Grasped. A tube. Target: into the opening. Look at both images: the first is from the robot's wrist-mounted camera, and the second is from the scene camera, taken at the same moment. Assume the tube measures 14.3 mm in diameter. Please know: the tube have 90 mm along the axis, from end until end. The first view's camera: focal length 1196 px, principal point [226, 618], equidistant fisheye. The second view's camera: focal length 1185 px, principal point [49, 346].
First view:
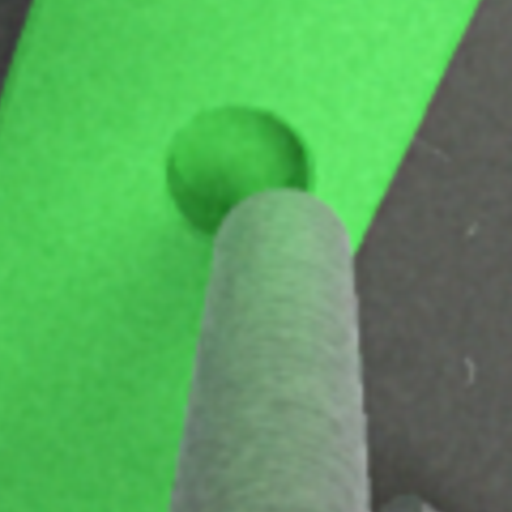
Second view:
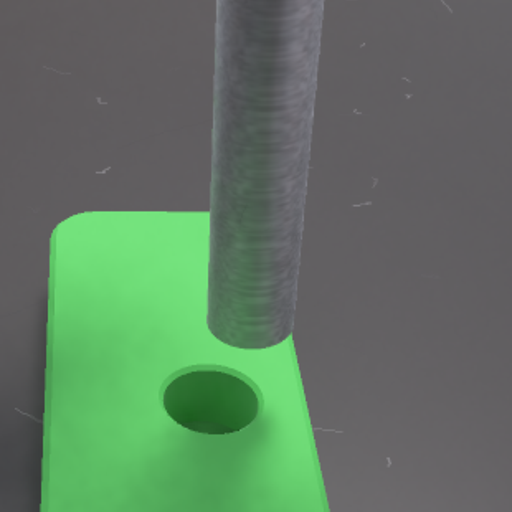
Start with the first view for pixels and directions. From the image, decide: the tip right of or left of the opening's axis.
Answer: Right
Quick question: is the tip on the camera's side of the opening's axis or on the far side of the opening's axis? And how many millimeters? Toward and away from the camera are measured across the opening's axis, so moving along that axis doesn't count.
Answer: 2 mm to the far side
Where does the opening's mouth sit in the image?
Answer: [238, 178]
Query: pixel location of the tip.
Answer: [283, 251]
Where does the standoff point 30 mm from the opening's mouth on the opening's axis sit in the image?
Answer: [241, 281]
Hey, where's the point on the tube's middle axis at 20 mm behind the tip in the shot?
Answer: [278, 337]
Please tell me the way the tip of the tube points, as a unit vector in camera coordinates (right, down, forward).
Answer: [0.06, -0.65, 0.76]
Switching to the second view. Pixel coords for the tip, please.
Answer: [249, 321]
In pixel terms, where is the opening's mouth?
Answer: [211, 398]
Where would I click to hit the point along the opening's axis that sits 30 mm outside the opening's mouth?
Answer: [226, 258]
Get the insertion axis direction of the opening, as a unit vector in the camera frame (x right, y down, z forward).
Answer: [0.01, 0.77, 0.64]
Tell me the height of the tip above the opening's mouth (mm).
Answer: 18
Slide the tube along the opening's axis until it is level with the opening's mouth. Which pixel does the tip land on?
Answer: [239, 399]
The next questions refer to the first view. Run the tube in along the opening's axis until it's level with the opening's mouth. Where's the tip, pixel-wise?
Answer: [276, 195]
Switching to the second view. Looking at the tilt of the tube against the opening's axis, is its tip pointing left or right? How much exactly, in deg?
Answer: 3° right
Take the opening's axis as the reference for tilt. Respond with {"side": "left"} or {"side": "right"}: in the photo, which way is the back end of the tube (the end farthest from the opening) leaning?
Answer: {"side": "left"}
